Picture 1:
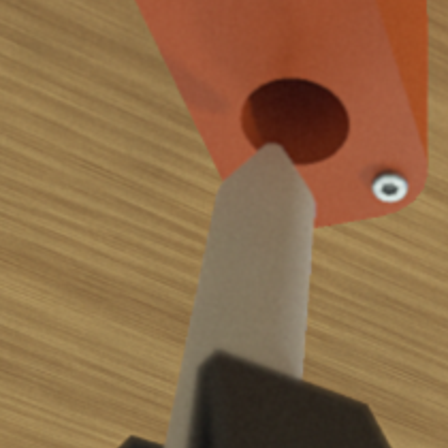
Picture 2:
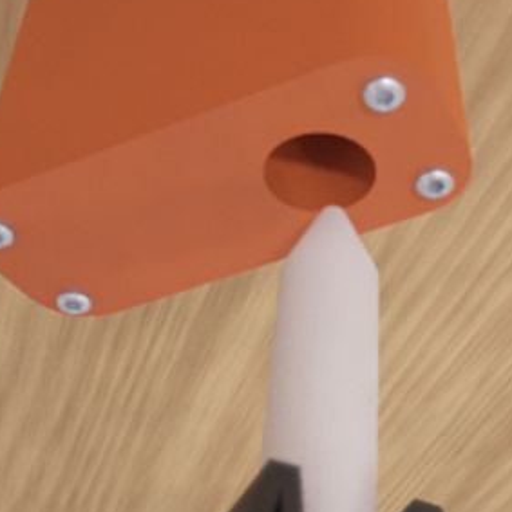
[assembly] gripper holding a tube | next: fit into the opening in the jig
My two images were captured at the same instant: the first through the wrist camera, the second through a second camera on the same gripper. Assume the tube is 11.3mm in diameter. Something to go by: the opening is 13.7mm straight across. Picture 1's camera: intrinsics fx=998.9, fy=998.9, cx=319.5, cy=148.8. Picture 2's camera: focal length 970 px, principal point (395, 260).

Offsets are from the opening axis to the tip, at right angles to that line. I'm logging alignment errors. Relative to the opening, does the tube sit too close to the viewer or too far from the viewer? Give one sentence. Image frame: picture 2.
It sits too far from the viewer.
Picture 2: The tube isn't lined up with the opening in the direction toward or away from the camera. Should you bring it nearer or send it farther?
Nearer
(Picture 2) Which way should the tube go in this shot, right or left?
It should go left.
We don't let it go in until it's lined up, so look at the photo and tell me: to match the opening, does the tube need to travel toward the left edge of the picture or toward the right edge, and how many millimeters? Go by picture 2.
Toward the left edge, 1 mm
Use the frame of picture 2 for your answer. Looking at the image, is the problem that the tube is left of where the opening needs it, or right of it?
It's right of it.
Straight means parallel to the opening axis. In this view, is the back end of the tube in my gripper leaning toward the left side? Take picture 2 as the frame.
Yes
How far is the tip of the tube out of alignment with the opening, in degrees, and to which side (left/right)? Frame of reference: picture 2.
3 degrees, right
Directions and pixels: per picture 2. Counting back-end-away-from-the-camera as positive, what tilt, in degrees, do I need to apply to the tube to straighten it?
2 degrees
